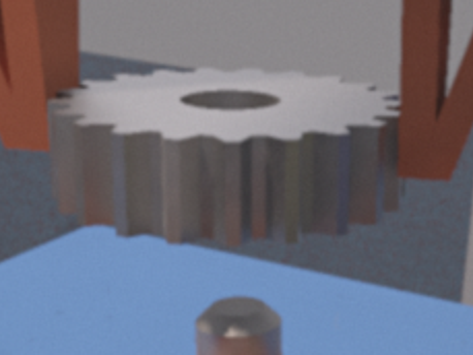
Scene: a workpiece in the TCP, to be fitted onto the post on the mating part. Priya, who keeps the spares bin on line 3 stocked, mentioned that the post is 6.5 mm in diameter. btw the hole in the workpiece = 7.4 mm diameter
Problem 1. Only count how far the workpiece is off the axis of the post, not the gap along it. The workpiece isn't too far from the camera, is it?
Yes, it is.

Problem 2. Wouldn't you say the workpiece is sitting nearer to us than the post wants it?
No

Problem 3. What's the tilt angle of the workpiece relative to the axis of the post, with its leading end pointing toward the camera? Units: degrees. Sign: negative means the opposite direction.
-1

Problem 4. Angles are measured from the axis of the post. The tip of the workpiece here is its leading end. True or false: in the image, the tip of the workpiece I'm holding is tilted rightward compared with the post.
False
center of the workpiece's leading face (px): (231, 192)
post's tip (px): (237, 305)
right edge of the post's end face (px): (265, 304)
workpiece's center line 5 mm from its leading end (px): (230, 127)
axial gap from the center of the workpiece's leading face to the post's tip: 7.7 mm
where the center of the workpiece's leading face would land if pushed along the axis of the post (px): (234, 287)
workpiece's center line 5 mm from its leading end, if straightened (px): (228, 127)
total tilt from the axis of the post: 2 deg
